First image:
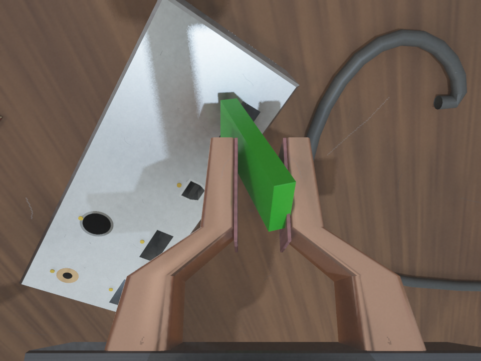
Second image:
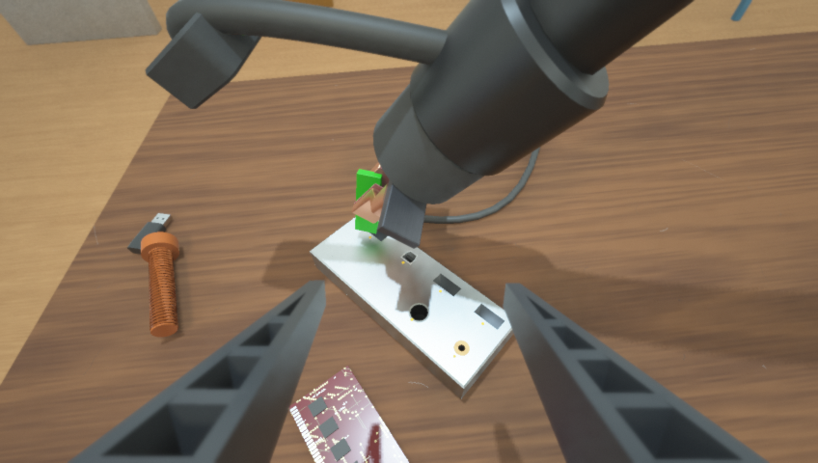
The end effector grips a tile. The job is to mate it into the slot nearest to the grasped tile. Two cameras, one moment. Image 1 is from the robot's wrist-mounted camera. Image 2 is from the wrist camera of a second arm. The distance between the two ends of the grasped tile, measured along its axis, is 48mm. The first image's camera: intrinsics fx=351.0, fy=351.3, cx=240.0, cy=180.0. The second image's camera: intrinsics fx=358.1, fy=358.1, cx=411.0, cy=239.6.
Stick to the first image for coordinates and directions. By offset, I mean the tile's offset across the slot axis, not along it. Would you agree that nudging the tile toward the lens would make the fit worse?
Yes
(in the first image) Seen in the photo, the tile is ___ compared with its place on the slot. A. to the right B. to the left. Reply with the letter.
B
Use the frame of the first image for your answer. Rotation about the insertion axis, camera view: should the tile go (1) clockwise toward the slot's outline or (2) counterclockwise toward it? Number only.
1
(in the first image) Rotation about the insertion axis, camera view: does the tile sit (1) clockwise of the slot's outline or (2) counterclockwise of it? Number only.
2
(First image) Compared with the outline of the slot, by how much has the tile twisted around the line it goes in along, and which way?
Anticlockwise, 33°.
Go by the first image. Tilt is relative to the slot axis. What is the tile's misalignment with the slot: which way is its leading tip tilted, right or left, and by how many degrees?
Left, 9 degrees
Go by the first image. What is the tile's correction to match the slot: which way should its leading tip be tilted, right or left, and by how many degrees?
Right, 9 degrees
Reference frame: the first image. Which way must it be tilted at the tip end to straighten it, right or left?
right
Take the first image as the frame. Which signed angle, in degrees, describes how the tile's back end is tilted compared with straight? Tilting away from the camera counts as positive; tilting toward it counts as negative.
+10°
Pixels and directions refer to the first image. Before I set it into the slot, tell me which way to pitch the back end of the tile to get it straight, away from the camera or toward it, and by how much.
Toward the camera by 10°
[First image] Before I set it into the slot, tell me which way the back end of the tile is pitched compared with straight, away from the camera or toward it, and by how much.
Away from the camera by 10°
